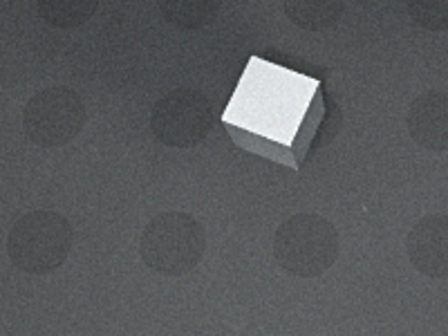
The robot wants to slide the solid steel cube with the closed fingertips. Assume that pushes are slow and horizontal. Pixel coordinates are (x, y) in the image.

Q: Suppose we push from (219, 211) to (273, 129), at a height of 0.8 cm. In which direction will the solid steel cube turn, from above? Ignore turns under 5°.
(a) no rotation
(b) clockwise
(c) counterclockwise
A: a
